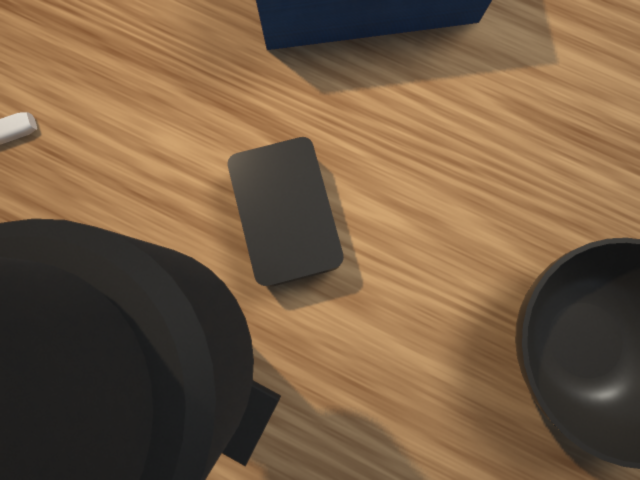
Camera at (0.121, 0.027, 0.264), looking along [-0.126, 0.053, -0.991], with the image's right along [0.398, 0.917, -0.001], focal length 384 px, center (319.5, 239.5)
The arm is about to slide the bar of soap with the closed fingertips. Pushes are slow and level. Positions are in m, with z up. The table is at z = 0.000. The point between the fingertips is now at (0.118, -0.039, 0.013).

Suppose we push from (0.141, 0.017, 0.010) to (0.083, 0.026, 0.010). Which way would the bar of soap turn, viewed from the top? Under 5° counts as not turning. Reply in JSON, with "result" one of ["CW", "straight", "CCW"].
{"result": "straight"}
